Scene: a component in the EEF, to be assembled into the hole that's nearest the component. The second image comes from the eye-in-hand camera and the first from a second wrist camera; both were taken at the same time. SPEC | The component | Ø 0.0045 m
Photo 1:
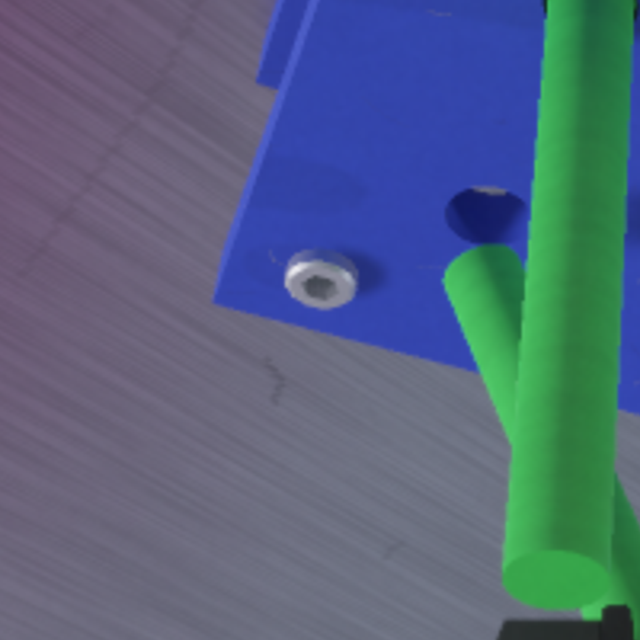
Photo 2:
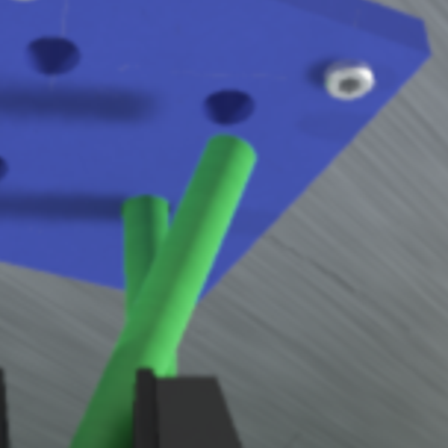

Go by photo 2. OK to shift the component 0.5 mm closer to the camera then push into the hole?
Not yet. Tilt the component's rear end 21 degrees right and 6 degrees farther from the camera, pivoting on its tip. Then make that move, and slide it straight in.
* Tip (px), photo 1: x=482, y=272
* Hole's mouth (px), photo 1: x=488, y=217
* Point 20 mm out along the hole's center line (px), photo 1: x=461, y=494
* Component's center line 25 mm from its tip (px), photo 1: x=636, y=627
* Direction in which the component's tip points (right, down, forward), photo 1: [-0.38, -0.76, 0.53]
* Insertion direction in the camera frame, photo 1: [0.00, -0.80, 0.60]
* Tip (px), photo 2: x=230, y=152
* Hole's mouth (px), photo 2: x=228, y=107
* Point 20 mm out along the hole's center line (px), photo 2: x=244, y=292
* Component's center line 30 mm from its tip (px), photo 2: x=110, y=426
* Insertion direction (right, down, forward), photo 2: [0.00, -0.84, 0.55]
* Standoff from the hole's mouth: 4.8 mm
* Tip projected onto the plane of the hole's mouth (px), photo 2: x=227, y=111
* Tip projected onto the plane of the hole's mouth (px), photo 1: x=488, y=210
